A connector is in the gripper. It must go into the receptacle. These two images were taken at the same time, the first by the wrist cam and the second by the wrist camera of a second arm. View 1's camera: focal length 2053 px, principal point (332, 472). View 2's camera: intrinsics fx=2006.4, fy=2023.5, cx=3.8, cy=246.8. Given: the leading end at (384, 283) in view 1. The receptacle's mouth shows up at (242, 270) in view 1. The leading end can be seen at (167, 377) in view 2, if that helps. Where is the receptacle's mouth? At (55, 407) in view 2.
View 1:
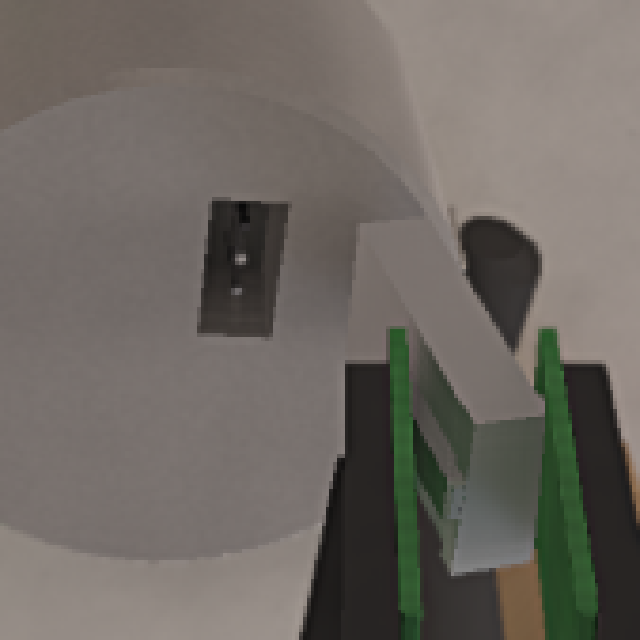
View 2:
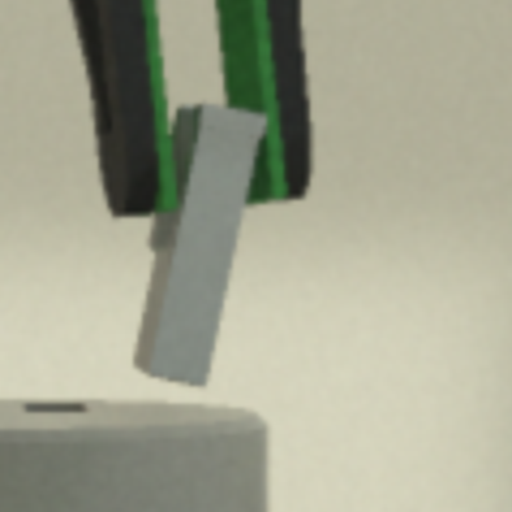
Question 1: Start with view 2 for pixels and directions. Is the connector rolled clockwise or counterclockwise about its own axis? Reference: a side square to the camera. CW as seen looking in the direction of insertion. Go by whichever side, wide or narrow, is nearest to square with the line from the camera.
Counterclockwise
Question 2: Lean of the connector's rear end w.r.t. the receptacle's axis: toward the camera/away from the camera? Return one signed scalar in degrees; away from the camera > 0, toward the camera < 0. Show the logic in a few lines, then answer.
If it were straight, the connector would be seen about 88° from end-on
It's seen about 88° from end-on
Its rear end leans 88 - 88 = 0°
So: 0
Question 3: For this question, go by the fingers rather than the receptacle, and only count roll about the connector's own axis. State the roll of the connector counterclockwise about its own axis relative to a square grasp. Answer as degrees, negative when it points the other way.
-5
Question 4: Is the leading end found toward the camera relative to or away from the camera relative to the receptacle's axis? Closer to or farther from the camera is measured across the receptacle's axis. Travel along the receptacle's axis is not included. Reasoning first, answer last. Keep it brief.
View 2: leading end at (167, 377), receptacle at (55, 407)
View 1: leading end at (384, 283), receptacle at (242, 270)
Let g be the gap along the axis, d the offset away from view 2's camera, and s the offset to the right in view 2
s ≈ 10.6 mm
In view 2 it looks 2.8 mm out along the axis: 1.0 g + 0.06 d = 2.8
In view 1 it looks 2.3 mm out along the axis: 0.55 g - 0.81 d + 0.22 s = 2.3
Solving: g = 2.7 mm, d = 1.9 mm
So: Away
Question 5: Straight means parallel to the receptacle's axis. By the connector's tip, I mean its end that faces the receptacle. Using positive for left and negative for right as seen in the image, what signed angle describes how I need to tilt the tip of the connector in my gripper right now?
-12°
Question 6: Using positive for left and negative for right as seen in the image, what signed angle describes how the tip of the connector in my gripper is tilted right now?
12°
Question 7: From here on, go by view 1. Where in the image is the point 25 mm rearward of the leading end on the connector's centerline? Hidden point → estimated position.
(502, 492)
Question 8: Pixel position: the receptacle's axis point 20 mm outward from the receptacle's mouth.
(261, 426)
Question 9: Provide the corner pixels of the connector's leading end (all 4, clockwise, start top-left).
(357, 221), (426, 214), (410, 342), (344, 350)
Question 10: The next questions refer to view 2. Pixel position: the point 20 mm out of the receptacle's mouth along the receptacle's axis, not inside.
(54, 193)
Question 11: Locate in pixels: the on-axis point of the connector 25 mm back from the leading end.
(222, 117)
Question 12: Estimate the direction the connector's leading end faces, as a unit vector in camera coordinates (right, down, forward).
[-0.21, 0.98, 0.00]
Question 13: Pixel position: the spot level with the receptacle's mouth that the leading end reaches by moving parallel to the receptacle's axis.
(167, 406)
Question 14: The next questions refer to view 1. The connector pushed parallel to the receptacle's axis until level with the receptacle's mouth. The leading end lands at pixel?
(380, 264)
